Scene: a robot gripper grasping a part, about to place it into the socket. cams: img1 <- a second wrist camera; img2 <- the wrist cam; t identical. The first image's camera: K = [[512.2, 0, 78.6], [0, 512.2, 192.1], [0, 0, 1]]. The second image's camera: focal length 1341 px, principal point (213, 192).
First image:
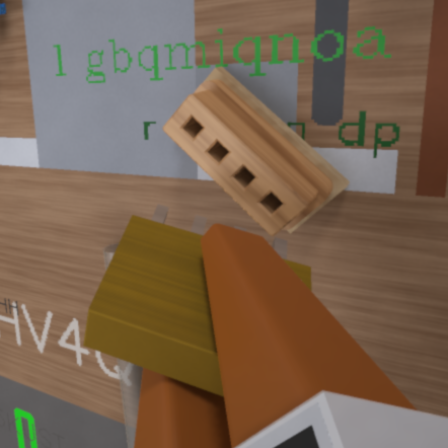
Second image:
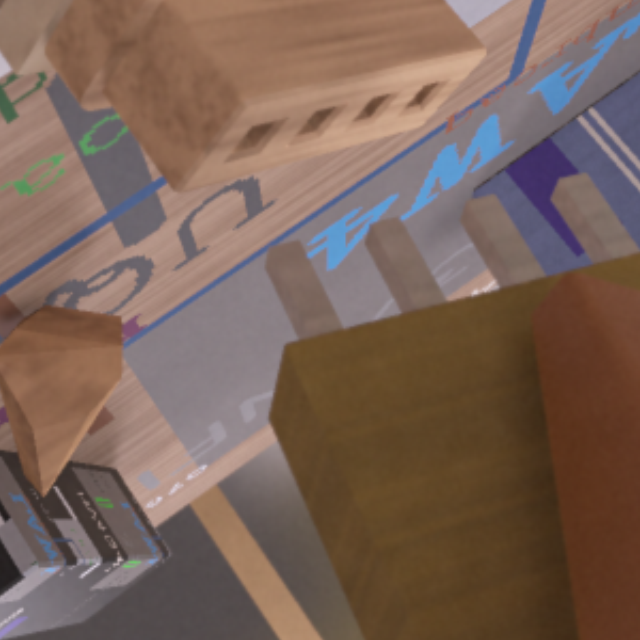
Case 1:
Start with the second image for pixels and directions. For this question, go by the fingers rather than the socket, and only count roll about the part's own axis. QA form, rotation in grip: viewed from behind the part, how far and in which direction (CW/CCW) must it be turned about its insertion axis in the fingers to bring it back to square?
18° CW
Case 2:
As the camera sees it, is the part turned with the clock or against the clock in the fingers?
against
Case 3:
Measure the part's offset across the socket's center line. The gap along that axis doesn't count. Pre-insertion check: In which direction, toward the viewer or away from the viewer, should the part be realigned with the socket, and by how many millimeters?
Away from the viewer, 10.0 mm
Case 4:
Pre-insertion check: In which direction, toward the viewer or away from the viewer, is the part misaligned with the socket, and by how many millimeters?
Toward the viewer, 10.0 mm
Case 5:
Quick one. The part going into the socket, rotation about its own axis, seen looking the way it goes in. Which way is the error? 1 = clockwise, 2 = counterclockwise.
2
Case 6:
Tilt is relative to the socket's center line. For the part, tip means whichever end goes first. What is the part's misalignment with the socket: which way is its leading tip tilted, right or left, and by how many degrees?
Right, 7 degrees
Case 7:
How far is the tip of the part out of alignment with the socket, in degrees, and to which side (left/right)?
7 degrees, right
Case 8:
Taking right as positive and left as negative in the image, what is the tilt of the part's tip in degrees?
7°
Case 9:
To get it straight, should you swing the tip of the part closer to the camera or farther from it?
closer
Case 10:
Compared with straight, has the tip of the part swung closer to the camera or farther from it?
farther
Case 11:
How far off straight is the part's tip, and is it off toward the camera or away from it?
19°, away from the camera
